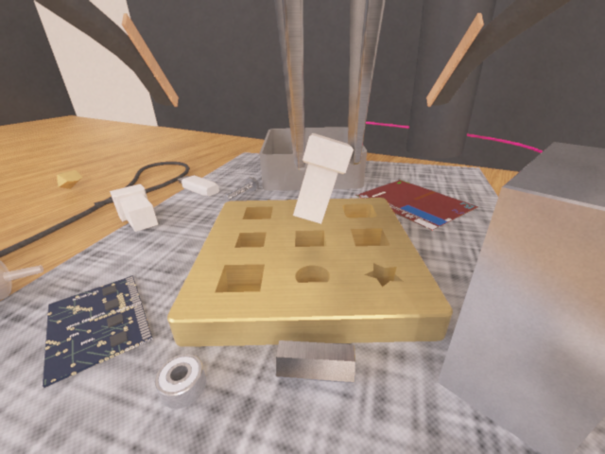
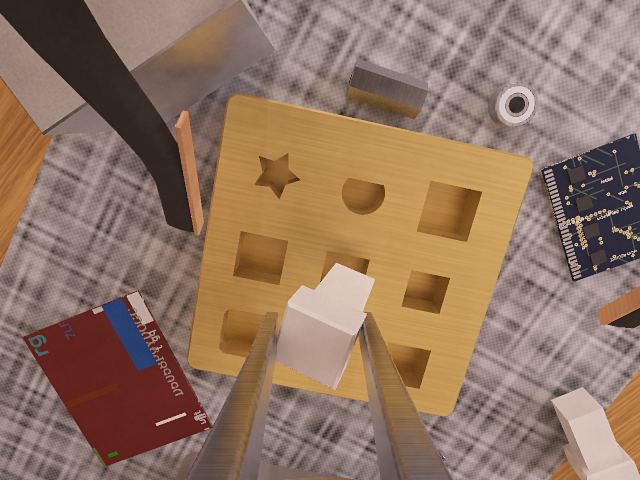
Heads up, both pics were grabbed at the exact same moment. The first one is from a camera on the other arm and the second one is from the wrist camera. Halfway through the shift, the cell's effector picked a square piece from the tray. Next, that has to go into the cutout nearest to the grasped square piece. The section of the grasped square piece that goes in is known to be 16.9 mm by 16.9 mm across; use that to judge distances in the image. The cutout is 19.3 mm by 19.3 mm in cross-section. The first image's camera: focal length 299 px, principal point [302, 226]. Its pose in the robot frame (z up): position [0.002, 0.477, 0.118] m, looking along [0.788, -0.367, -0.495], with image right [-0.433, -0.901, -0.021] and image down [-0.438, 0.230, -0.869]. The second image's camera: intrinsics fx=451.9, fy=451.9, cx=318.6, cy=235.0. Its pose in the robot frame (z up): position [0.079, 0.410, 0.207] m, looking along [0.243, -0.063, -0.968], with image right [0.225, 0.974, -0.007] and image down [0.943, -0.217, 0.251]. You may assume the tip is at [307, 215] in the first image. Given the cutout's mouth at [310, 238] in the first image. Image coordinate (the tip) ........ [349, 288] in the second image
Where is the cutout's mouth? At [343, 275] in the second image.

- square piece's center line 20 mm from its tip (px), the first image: [317, 183]
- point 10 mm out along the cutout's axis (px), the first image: [310, 224]
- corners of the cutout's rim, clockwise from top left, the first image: [295, 230], [324, 230], [326, 246], [294, 246]
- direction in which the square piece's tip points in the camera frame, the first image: [-0.28, 0.90, 0.34]
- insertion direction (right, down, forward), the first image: [0.02, 0.87, 0.49]
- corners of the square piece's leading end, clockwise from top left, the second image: [336, 262], [375, 279], [361, 313], [324, 297]
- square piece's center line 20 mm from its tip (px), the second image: [334, 310]
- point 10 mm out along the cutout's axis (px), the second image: [344, 283]
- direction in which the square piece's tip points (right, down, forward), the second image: [0.33, -0.31, 0.89]
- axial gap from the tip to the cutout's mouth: 17 mm
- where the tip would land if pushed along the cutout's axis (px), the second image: [347, 274]
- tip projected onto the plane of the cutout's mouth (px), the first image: [308, 239]
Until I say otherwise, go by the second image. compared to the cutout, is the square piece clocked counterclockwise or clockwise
clockwise
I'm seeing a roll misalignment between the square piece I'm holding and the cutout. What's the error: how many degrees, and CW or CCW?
5° CW
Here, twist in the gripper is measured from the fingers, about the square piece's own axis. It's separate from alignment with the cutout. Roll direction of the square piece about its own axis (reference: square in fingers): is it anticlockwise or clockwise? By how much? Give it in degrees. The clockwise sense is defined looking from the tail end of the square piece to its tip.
17° clockwise
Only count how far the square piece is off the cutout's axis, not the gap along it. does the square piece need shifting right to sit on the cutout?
no
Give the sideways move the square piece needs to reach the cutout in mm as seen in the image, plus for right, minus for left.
-2 mm
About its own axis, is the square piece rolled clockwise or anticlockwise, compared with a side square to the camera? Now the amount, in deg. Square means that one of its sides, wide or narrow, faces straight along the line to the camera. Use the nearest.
11° anticlockwise
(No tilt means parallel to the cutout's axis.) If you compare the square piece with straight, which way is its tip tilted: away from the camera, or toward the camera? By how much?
Toward the camera, 2 degrees
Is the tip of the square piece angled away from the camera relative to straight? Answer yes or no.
no
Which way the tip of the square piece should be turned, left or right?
It should be turned to the left.
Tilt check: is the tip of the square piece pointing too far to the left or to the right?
right
